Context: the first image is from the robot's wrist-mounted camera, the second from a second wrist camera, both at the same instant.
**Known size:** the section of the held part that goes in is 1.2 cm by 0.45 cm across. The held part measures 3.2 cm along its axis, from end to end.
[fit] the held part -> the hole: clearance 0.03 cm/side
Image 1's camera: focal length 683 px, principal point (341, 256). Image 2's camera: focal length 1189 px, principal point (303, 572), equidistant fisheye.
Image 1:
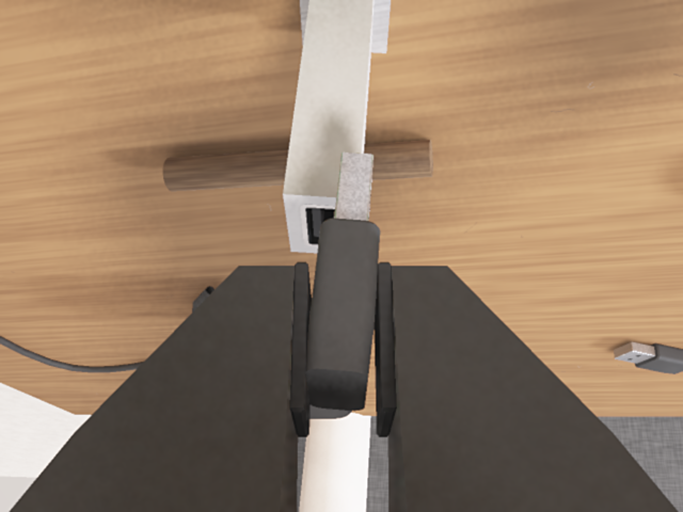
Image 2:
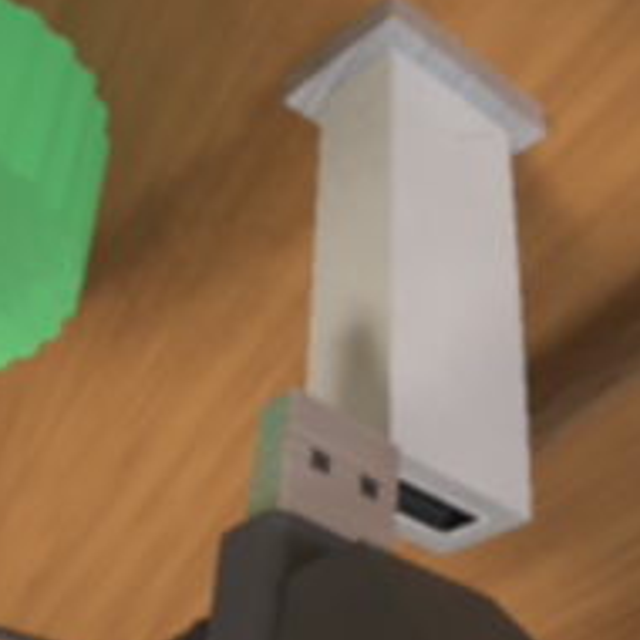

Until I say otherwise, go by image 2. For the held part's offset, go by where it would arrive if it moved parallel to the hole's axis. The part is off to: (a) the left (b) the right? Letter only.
a
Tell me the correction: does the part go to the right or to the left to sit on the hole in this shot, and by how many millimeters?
To the right, 8 millimeters
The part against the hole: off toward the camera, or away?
toward the camera
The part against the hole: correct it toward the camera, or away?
away
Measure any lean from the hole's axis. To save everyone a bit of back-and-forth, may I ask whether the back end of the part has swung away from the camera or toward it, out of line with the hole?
Toward
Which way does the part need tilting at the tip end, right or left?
Left
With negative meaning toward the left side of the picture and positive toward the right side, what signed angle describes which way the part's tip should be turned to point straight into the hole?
-2.5°
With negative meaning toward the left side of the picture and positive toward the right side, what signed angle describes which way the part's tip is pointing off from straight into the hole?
+2.5°
